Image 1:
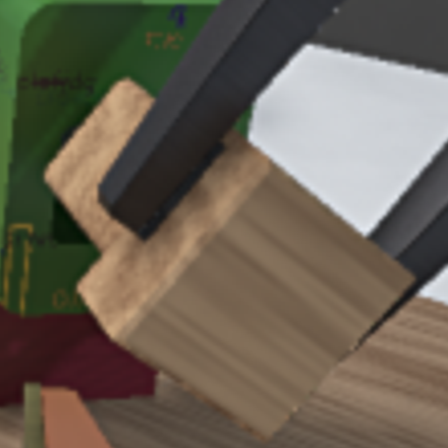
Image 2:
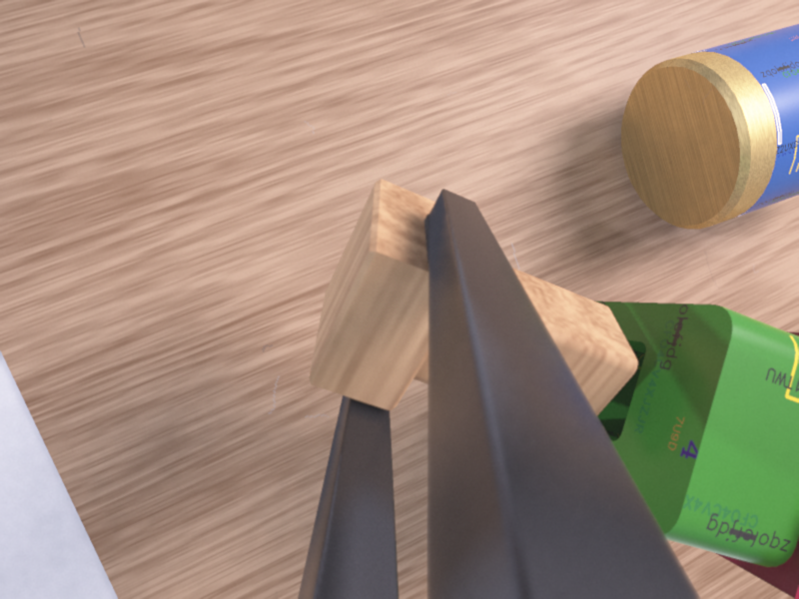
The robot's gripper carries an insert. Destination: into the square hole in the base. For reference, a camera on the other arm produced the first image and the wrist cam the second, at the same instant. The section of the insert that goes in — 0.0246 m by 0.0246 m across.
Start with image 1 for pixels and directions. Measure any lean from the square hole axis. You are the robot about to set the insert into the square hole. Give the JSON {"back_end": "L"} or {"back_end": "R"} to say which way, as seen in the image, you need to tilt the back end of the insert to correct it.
{"back_end": "R"}

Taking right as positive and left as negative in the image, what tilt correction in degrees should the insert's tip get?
-2°

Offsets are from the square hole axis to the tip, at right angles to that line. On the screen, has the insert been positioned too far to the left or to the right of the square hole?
It has been positioned too far to the left.

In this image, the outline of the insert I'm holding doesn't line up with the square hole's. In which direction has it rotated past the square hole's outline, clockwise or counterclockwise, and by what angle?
Clockwise, 35°.

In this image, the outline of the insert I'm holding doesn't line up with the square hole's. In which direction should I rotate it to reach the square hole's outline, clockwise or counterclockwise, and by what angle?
Counterclockwise, 35°.

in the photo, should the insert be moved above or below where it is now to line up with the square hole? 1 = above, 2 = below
2

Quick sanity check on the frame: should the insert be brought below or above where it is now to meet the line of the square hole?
Below

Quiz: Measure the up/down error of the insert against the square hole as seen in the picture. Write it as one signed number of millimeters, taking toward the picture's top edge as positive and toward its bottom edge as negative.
+8.7 mm
